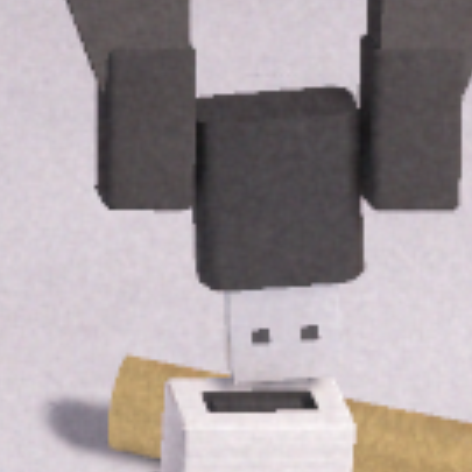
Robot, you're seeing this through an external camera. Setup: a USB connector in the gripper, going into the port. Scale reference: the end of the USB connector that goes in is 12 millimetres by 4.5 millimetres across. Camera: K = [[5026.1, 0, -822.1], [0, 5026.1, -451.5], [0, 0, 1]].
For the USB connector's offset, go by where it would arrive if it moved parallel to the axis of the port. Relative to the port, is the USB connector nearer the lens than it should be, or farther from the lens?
Farther
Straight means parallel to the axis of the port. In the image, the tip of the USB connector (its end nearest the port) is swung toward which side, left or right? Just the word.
right
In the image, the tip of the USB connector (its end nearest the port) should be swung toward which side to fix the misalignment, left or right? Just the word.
left
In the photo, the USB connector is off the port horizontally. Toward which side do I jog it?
The left side
